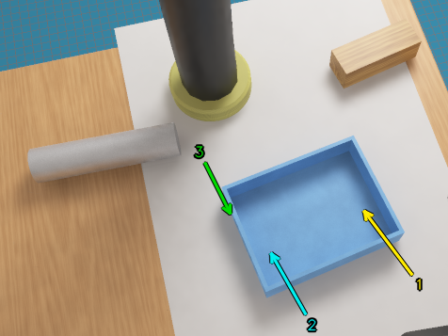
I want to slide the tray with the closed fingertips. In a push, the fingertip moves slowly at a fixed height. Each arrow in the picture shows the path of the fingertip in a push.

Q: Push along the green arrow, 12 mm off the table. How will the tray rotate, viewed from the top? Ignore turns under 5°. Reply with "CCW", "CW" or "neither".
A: CCW
